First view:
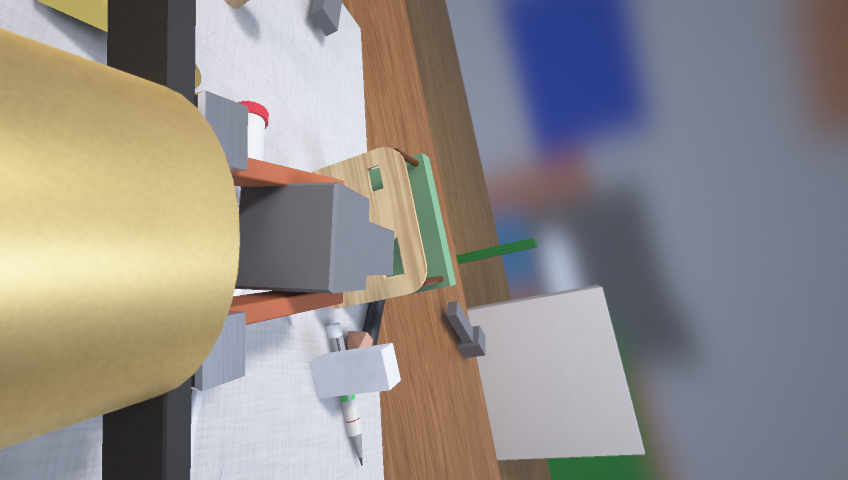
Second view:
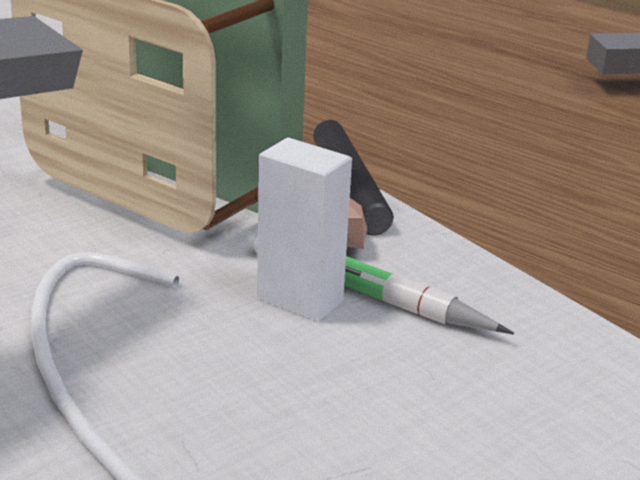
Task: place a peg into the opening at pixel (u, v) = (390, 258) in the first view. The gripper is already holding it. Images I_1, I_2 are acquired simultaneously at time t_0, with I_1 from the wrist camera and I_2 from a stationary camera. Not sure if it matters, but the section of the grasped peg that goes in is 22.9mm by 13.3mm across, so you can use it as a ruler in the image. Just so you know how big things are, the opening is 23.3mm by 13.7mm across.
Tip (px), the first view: x=381, y=252
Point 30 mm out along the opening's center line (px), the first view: x=367, y=258
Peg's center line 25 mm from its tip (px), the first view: x=364, y=249
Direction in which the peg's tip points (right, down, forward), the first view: [0.19, 0.08, 0.98]
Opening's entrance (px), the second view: x=155, y=64
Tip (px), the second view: x=53, y=52
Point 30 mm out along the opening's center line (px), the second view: x=92, y=89
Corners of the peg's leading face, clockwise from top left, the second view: x=34, y=15, x=83, y=49, x=73, y=88, x=25, y=54
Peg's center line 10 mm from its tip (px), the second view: x=28, y=54
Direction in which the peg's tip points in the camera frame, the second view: [0.58, -0.22, 0.79]
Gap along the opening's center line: 45 mm
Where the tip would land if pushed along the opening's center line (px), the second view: x=154, y=17
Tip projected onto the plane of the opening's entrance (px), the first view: x=414, y=252
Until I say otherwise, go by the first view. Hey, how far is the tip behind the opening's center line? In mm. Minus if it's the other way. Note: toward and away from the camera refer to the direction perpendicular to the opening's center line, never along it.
-17
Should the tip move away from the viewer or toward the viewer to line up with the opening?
Away
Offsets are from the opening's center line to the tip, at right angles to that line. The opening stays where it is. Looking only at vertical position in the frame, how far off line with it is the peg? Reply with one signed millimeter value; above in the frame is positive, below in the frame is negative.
+3 mm
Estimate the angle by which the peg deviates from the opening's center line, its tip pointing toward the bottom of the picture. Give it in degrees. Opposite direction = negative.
3
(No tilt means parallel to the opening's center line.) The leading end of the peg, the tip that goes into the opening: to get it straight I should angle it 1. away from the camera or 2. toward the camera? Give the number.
2
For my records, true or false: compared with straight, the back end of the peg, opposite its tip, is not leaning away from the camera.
True
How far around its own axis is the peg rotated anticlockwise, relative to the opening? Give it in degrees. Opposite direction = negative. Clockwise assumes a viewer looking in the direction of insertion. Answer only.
-14
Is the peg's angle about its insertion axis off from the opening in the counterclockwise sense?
No.
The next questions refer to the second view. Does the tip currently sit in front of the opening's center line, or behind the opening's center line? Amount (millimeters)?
8 mm in front
